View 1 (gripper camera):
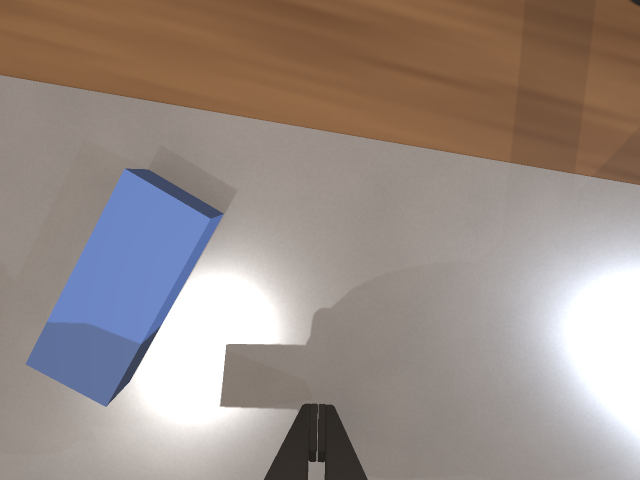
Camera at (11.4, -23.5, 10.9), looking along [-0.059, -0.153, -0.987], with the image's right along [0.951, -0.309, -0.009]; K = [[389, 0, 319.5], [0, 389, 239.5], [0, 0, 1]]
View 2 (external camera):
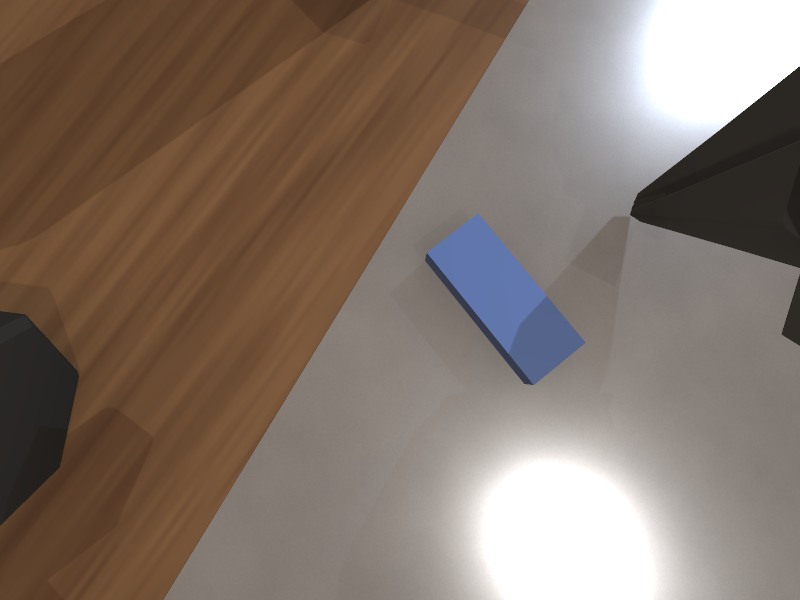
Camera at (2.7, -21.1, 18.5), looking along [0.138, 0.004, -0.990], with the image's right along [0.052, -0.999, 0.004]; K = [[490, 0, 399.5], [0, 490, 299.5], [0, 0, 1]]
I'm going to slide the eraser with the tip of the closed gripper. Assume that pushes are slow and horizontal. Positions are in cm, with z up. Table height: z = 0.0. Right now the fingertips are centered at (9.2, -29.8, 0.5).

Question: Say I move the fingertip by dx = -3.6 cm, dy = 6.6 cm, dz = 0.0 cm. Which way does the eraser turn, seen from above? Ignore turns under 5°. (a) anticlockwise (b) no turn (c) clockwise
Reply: a

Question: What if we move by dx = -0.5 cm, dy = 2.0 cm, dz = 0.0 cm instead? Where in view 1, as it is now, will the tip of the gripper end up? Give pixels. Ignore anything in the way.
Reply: (281, 353)
